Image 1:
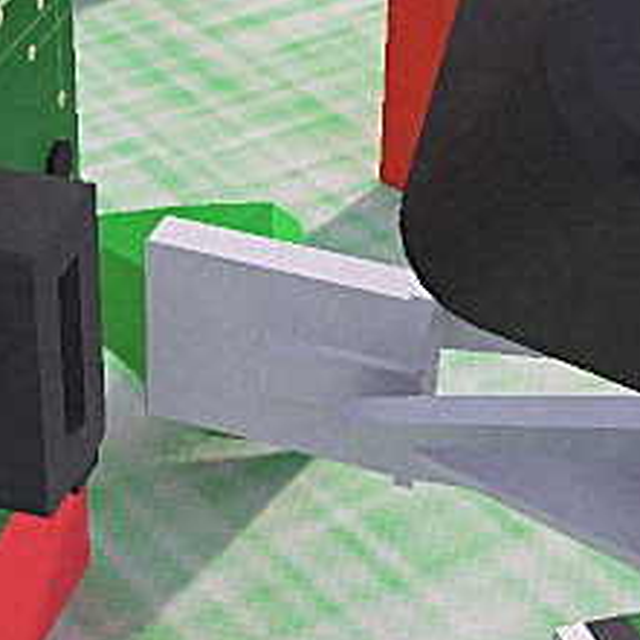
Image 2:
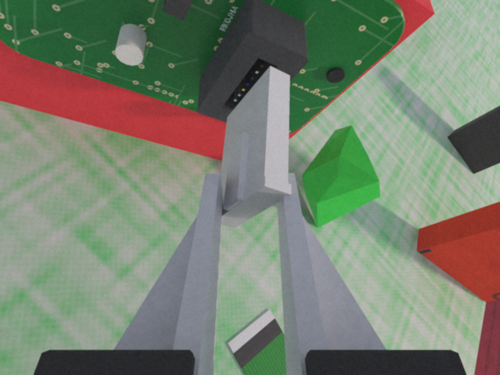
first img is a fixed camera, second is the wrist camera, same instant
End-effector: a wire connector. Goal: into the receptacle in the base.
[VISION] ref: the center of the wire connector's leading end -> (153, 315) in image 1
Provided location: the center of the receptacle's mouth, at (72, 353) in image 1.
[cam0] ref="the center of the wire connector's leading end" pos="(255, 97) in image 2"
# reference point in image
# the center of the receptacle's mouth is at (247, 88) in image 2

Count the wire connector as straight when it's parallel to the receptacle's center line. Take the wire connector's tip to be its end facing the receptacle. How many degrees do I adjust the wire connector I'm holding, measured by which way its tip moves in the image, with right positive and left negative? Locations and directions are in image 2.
-4°
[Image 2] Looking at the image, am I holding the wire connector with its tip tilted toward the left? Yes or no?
No
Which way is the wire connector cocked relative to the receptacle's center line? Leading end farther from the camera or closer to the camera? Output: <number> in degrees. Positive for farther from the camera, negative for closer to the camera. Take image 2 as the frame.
0
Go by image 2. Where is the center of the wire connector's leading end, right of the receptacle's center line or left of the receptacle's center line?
Right
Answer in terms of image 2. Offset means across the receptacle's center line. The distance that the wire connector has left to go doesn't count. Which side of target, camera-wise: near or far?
Near.
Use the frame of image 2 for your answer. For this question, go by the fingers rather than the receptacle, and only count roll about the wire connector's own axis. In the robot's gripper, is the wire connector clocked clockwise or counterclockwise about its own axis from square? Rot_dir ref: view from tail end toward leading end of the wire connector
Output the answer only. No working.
Clockwise
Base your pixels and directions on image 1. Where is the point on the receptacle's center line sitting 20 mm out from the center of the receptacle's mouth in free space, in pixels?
(254, 388)
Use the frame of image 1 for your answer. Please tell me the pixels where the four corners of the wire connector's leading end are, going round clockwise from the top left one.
(164, 214), (162, 385), (143, 411), (144, 238)
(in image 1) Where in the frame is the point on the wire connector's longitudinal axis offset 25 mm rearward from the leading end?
(391, 372)
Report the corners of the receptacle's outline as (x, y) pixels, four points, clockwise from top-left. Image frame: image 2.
(258, 57), (278, 66), (239, 113), (221, 107)
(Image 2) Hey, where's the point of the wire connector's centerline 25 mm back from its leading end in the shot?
(248, 192)
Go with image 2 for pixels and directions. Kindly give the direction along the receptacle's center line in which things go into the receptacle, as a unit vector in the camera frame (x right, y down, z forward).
[0.00, -0.90, 0.44]
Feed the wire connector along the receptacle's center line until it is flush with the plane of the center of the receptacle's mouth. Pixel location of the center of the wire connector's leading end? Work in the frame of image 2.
(255, 65)
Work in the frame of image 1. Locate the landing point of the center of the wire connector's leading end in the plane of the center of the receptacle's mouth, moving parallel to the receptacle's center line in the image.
(60, 298)
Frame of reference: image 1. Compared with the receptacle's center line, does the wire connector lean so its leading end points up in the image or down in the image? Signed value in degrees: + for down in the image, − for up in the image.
-3
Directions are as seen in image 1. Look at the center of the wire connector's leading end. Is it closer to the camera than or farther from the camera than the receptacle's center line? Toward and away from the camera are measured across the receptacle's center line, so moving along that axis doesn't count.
Closer
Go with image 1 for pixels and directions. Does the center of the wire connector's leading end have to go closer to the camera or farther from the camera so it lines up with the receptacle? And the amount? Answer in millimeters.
Farther, 7 mm
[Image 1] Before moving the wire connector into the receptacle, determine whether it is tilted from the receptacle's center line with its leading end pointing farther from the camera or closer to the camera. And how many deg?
Farther, 2 degrees
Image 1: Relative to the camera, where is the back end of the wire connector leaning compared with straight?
Toward the camera
